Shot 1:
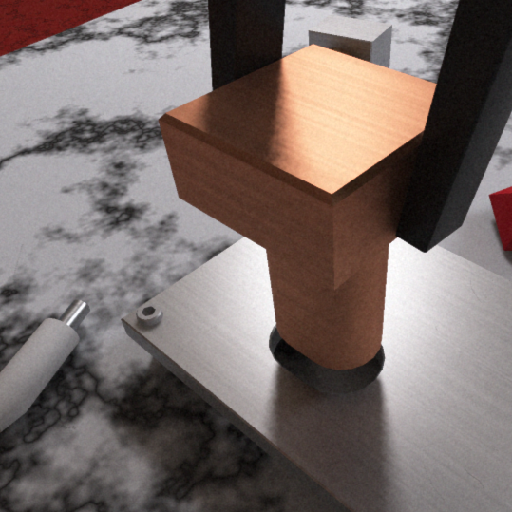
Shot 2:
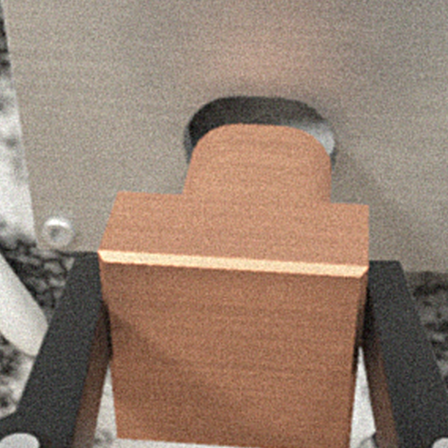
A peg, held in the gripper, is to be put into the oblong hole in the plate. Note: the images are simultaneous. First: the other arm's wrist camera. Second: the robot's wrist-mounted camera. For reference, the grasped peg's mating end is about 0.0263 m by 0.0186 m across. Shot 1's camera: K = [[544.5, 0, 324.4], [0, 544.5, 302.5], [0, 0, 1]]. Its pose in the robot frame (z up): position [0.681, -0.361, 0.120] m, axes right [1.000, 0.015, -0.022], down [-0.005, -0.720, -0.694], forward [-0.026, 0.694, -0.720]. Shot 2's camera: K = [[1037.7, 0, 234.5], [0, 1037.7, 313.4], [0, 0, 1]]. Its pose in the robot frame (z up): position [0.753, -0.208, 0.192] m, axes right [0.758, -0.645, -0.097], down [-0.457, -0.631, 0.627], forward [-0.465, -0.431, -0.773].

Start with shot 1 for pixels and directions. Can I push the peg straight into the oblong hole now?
Yes. It's lined up and straight, so slide it straight in.
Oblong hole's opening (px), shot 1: [325, 347]
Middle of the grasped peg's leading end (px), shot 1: [328, 328]
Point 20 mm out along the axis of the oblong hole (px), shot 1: [324, 288]
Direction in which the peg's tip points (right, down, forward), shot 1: [0.03, 0.69, 0.72]
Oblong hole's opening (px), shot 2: [259, 148]
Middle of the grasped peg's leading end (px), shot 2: [260, 169]
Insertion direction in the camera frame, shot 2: [0.10, -0.63, 0.77]
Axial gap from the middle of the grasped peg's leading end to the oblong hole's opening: 7.5 mm
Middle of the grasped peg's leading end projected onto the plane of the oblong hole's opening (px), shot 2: [263, 149]
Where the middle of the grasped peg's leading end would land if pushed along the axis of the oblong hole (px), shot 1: [328, 349]
